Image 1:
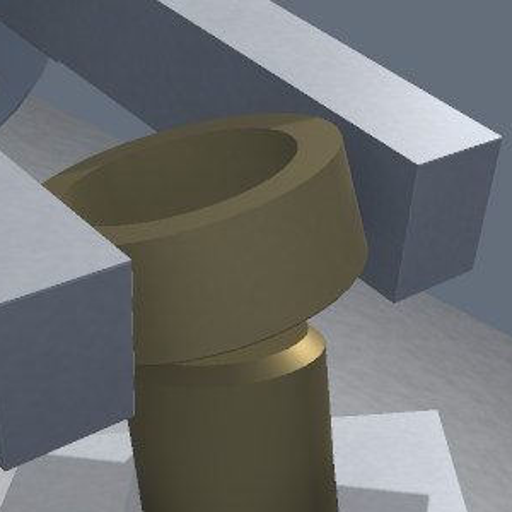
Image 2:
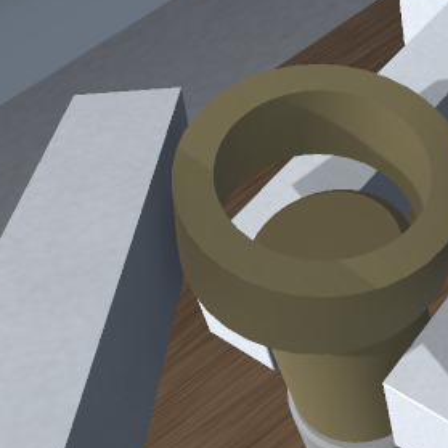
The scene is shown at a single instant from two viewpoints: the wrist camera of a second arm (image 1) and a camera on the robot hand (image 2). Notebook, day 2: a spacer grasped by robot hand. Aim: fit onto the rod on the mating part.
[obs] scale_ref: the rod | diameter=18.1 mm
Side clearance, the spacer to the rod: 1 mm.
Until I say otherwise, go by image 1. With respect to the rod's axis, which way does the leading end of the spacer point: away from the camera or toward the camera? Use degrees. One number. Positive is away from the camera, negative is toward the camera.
6

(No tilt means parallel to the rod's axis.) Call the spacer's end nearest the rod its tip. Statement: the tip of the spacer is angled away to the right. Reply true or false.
true

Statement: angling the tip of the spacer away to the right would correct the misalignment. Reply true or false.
false

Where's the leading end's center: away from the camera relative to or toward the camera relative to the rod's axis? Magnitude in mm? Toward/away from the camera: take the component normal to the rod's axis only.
Away, 1 mm

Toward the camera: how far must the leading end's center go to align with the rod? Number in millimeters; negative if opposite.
1
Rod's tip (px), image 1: (221,333)
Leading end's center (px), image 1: (214,285)
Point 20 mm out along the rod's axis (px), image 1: (193,94)
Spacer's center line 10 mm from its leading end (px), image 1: (178,174)
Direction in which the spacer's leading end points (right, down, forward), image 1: [0.19, 0.81, 0.56]
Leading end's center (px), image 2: (319,232)
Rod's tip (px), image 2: (328,251)
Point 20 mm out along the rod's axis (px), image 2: (291,125)
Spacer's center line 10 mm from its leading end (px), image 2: (324,170)
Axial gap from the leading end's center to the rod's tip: 4 mm
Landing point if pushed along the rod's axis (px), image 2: (326,255)
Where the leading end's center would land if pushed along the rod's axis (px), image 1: (219,331)

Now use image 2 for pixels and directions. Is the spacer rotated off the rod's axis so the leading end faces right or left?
Left
